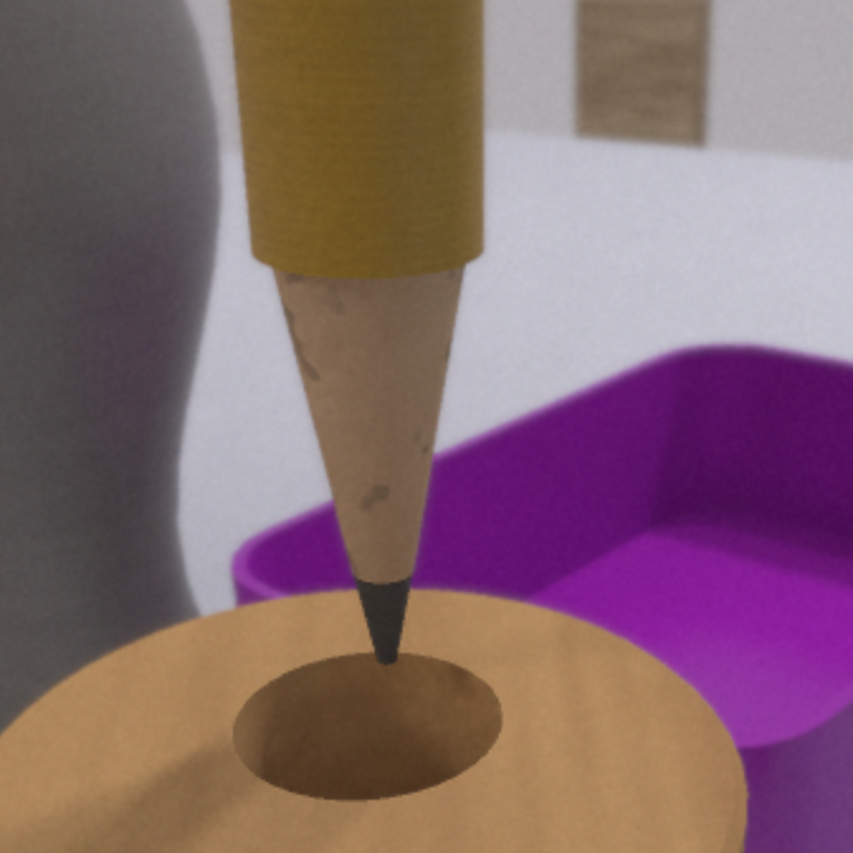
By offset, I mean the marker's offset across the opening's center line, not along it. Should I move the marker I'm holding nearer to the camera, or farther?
I should move it nearer.
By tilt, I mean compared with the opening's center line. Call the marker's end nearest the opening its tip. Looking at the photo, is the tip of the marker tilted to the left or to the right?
To the left.
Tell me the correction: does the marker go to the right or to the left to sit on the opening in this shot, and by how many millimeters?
To the left, 2 millimeters
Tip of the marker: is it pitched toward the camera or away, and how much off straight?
Toward, 3°
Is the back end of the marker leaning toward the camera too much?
No
